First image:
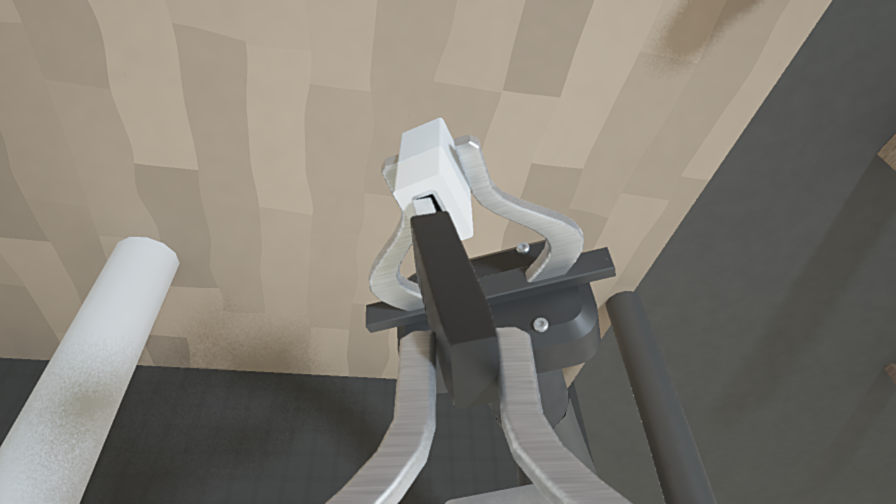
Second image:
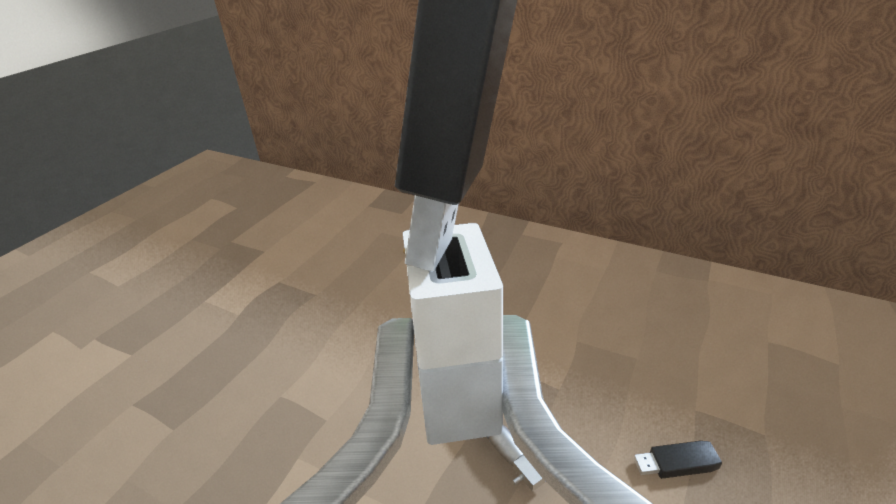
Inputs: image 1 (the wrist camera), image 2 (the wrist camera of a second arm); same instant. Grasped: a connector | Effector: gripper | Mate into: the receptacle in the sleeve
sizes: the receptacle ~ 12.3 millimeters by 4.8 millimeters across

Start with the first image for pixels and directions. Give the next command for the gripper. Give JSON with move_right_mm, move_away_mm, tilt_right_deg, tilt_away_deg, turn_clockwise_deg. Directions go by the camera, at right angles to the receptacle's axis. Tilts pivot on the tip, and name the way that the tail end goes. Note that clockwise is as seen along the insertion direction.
{"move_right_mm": 2.7, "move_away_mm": -0.9, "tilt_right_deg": -11, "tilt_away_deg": 7, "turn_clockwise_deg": -21}

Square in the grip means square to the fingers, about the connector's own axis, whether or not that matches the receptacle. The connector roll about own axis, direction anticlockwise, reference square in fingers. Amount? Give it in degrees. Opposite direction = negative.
1

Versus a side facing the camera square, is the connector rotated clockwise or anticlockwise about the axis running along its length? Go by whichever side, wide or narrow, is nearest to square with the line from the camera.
clockwise
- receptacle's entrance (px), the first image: (434, 214)
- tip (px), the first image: (423, 219)
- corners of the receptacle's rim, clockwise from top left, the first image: (415, 199), (432, 192), (453, 229), (436, 235)
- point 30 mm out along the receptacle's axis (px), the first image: (432, 301)
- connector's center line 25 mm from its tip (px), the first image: (443, 279)
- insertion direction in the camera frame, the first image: [-0.01, -0.64, 0.77]
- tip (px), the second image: (429, 251)
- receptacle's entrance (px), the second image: (448, 256)
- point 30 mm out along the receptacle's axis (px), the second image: (435, 53)
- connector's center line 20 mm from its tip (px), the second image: (451, 124)
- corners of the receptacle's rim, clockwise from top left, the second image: (428, 239), (457, 236), (470, 275), (437, 279)
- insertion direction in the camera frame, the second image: [0.05, 0.86, 0.50]
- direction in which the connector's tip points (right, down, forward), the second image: [-0.17, 0.87, 0.46]
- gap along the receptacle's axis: 1.1 mm
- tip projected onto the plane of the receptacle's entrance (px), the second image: (429, 257)
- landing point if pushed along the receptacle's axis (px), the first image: (423, 217)

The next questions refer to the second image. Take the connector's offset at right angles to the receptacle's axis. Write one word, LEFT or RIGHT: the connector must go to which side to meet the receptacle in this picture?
RIGHT

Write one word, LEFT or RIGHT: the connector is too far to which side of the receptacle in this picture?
LEFT

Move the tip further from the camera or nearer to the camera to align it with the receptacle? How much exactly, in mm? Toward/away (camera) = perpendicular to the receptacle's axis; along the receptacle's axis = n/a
0.2 mm nearer
